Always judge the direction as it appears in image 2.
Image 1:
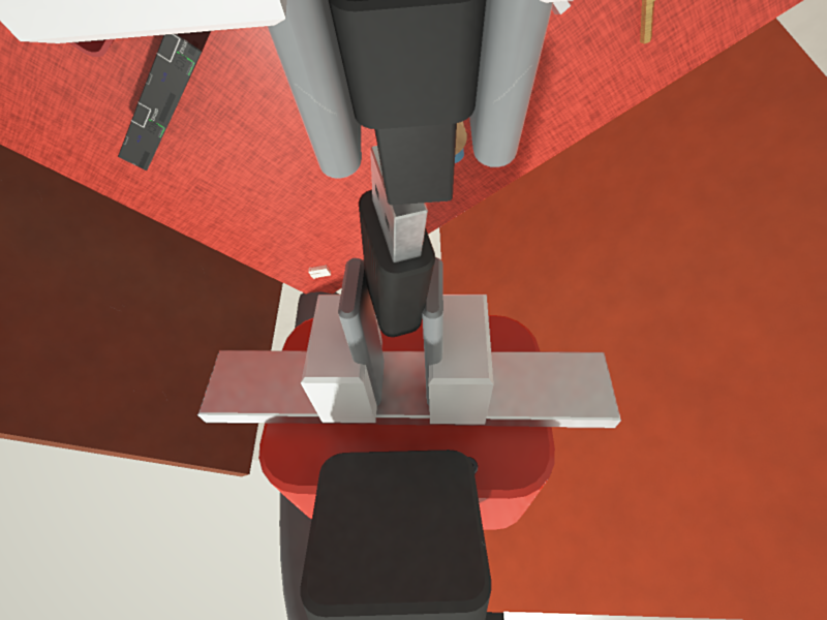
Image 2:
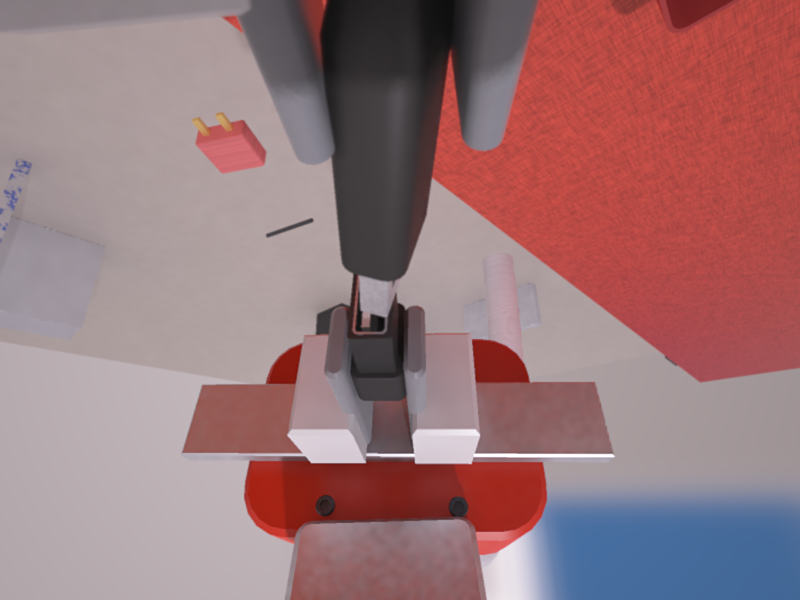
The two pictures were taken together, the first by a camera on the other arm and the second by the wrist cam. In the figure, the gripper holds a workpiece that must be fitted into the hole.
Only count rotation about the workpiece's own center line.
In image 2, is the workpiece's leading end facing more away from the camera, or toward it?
away
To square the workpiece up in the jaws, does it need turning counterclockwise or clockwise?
counterclockwise
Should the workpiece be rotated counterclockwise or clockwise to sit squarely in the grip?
counterclockwise
